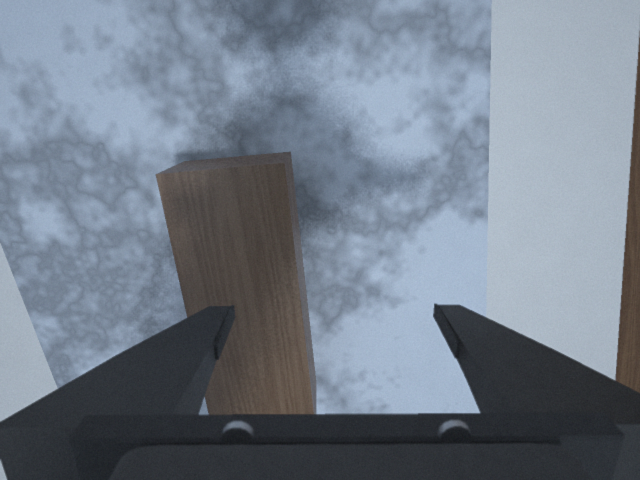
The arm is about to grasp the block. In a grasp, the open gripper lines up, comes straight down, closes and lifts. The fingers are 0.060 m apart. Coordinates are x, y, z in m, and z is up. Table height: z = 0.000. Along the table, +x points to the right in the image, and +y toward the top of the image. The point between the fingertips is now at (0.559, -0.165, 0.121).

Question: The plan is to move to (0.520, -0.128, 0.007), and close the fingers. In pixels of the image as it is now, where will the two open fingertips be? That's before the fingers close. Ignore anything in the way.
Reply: (201, 145) and (312, 144)

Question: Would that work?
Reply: No

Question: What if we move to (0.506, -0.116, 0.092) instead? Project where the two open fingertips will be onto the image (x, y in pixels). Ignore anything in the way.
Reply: (83, 135) and (264, 134)

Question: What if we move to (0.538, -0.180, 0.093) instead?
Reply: (196, 309) and (355, 308)
